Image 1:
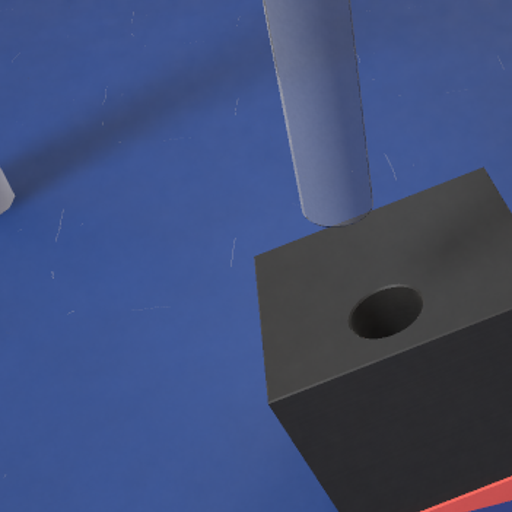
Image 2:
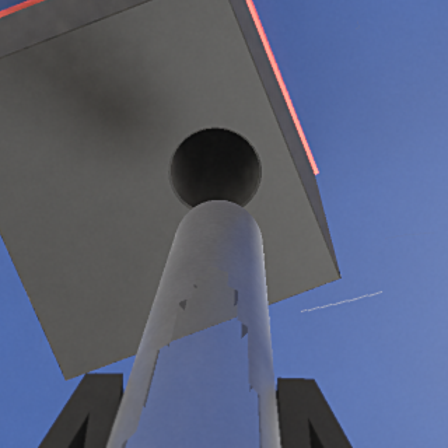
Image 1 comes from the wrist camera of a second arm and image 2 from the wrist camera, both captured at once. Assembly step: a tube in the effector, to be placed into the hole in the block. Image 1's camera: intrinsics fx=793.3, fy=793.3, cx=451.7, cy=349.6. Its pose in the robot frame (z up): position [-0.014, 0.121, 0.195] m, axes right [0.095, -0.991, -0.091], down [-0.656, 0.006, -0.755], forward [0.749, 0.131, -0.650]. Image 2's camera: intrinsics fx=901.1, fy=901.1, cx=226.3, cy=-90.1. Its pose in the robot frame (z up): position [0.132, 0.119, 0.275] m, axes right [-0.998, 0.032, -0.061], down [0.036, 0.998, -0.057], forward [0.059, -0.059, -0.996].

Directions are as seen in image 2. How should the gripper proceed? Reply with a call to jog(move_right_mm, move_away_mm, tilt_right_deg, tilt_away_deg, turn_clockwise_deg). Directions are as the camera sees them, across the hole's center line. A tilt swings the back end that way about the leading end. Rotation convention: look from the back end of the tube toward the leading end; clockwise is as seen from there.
jog(-0.8, -0.1, 2, 14, 0)
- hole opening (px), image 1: (385, 310)
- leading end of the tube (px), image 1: (338, 209)
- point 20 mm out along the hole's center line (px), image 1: (359, 251)
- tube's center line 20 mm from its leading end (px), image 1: (326, 132)
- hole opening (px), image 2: (215, 171)
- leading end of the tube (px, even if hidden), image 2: (218, 244)
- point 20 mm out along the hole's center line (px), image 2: (214, 211)
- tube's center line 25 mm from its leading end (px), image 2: (214, 281)
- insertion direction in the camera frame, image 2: [-0.01, -0.12, 0.99]
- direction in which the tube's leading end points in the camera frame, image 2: [0.02, 0.13, 0.99]
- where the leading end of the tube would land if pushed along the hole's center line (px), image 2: (218, 172)
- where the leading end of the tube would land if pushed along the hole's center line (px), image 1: (385, 312)
